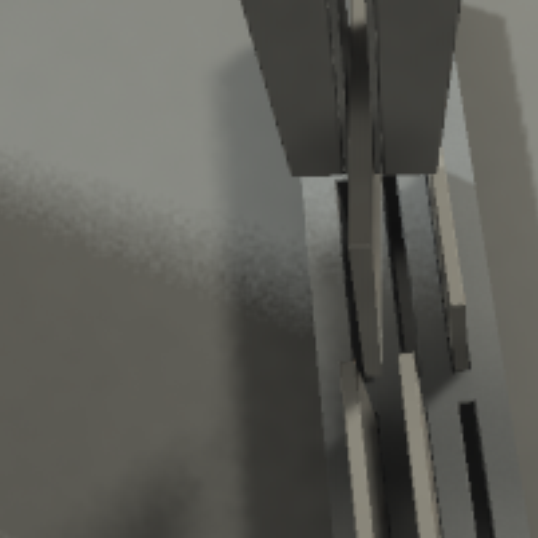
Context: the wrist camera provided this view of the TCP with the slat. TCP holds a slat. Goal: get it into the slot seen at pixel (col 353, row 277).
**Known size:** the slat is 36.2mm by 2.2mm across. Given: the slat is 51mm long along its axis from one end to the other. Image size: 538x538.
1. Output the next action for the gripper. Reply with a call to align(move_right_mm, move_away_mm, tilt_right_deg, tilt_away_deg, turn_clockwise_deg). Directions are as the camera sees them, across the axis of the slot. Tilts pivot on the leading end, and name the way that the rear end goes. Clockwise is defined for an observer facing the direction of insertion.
align(-4.0, 9.4, -3, 3, -6)

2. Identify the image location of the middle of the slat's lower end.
(373, 248)

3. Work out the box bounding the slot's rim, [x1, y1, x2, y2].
[336, 179, 372, 383]

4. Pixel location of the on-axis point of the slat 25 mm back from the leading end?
(368, 176)

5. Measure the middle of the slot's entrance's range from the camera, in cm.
18.9 cm

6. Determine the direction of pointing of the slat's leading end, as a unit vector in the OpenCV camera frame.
[0.02, 0.35, 0.94]

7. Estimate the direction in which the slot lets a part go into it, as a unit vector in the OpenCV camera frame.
[0.08, 0.39, 0.92]

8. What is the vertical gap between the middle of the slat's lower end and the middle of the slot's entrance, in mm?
32.1

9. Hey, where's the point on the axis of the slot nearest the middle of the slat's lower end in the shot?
(329, 196)

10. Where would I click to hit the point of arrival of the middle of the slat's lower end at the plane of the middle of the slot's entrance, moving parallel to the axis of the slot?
(390, 322)
